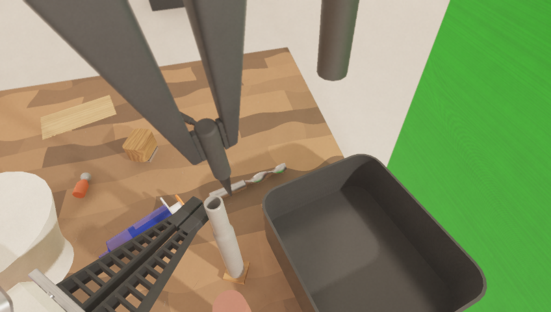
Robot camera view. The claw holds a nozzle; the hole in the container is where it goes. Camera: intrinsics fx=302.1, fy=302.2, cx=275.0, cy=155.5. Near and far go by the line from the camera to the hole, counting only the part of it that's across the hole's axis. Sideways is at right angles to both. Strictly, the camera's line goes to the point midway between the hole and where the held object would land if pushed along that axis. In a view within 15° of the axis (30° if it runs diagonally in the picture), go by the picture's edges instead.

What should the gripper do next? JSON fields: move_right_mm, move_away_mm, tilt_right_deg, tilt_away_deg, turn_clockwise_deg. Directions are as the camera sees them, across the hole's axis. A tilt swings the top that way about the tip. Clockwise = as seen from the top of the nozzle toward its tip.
{"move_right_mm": -13.2, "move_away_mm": -1.2, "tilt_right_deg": 3, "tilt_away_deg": 12, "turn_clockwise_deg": 0}
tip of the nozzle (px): (230, 195)
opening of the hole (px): (213, 202)
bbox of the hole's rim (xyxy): [205, 196, 220, 209]
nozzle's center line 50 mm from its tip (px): (218, 162)
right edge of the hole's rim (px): (220, 200)
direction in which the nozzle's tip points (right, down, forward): [0.01, 0.48, 0.88]
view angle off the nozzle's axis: 23 degrees
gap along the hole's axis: 0.3 mm
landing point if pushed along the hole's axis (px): (230, 195)
